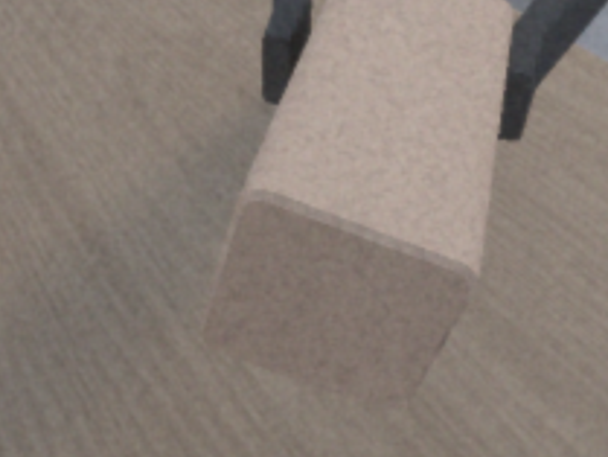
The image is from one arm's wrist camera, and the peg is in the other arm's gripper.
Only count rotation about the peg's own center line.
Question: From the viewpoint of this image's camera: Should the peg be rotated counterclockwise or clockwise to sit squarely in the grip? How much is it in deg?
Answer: Counterclockwise, 16°
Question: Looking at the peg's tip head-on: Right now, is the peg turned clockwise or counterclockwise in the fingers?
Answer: Clockwise
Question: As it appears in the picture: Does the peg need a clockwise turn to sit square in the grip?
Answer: No
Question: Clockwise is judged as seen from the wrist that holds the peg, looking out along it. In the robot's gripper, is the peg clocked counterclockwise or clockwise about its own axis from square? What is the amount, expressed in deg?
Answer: Counterclockwise, 16°
